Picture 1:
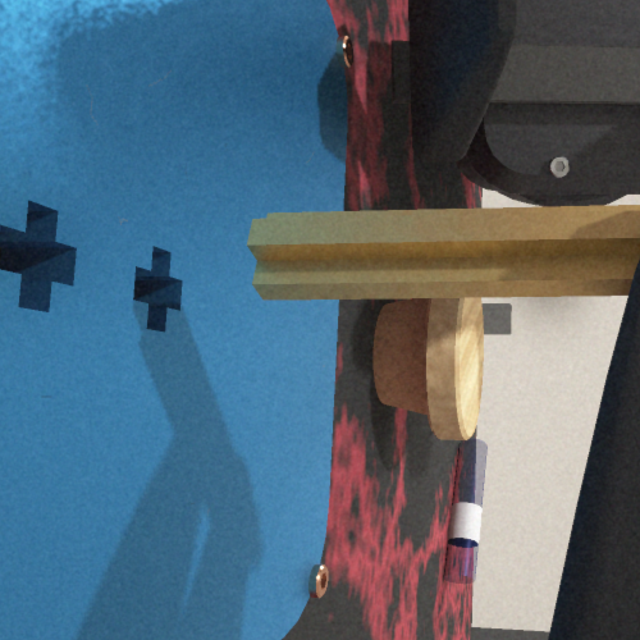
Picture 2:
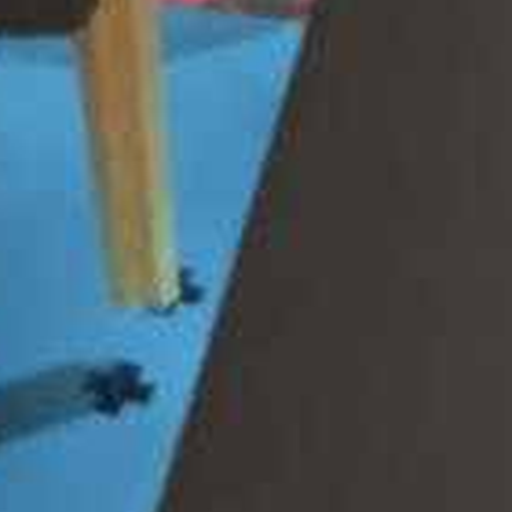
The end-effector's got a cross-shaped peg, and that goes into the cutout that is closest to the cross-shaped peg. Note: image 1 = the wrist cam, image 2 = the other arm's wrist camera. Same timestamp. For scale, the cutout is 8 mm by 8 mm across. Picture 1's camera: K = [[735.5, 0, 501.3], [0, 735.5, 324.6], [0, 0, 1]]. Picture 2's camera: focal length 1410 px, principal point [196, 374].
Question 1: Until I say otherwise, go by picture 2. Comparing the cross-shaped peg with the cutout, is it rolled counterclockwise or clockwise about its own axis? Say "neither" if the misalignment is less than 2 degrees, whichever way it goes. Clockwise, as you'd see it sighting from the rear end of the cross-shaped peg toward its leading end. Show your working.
Across its leading end, its midline runs from [116, 307] to [167, 267]
Matched to the cutout, that would run from [128, 312] to [155, 262]
So it's rolled about 22° clockwise
Answer: clockwise
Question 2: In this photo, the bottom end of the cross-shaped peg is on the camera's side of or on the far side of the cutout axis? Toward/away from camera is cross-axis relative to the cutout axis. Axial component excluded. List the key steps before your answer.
Picture 2: leading end at [142, 287], cutout at [117, 388]
Picture 1: leading end at [265, 256], cutout at [159, 289]
Let g be the gap along the axis, d the offset away from picture 2's camera, and s the offset to the right in picture 2
s ≈ 4.0 mm
In picture 2 it looks 9.9 mm out along the axis: 0.69 g + 0.73 d - 0.01 s = 9.9
In picture 1 it looks 8.7 mm out along the axis: 0.86 g - 0.49 d - 0.17 s = 8.7
Solving: g = 12.1 mm, d = 2.1 mm
Answer: far side
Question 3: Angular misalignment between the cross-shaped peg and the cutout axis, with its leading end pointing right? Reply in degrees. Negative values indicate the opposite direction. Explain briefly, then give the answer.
Leading end at [142, 287]
30 mm back along its center line: [117, 43]
If it were straight, that would be at [112, 36]
The difference has a component of 3.9 px right
At about 11.49 px/mm, that's 3.9 / 11.49 = 0.3 mm
Its rear end leans asin(0.3 / 30) = 1° that way, so its leading end points left
Answer: -1
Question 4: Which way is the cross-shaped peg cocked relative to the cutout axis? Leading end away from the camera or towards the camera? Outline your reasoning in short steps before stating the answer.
If it were straight, the cross-shaped peg would be seen about 47° from end-on
It's seen about 45° from end-on
Its rear end leans 47 - 45 = 2° towards the camera, so its leading end points away from the camera
Answer: away
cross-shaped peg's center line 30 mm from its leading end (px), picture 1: [599, 250]
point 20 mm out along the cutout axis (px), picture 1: [360, 291]
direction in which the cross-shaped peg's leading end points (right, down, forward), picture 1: [-1.00, 0.01, 0.08]
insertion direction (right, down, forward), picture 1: [-0.99, -0.01, 0.11]
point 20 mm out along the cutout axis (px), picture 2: [96, 249]
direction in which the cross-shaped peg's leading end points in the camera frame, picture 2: [0.04, 0.66, 0.75]
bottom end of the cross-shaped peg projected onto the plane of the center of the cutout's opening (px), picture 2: [152, 369]
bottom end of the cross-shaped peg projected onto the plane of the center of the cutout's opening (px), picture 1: [138, 255]
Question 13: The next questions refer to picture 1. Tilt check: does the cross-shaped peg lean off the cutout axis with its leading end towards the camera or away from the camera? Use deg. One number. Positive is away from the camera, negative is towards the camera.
-2
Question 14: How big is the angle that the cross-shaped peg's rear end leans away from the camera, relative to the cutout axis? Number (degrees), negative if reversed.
2
